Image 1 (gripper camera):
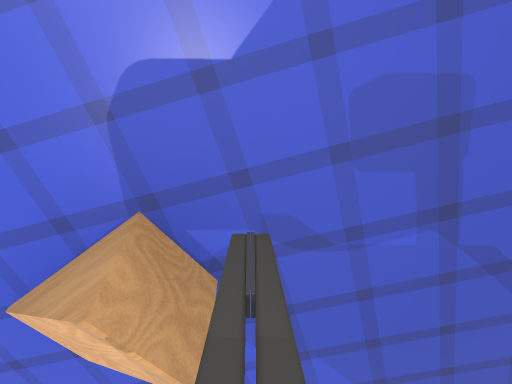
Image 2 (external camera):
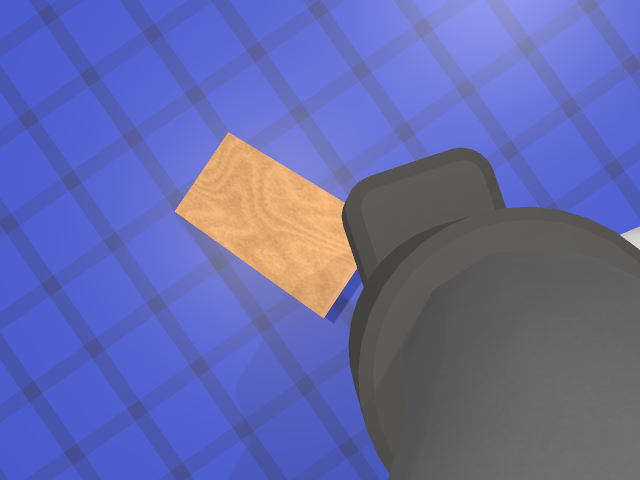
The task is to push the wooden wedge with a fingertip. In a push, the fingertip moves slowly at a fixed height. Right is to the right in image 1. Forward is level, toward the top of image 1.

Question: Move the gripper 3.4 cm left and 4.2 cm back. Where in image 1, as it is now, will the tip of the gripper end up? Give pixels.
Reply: (161, 330)

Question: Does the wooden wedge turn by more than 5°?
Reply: Yes

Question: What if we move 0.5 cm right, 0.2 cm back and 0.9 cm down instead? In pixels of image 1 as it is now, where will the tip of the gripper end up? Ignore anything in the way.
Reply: (266, 232)

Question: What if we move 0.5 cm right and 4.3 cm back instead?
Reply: (265, 331)

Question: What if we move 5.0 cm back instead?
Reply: (251, 344)
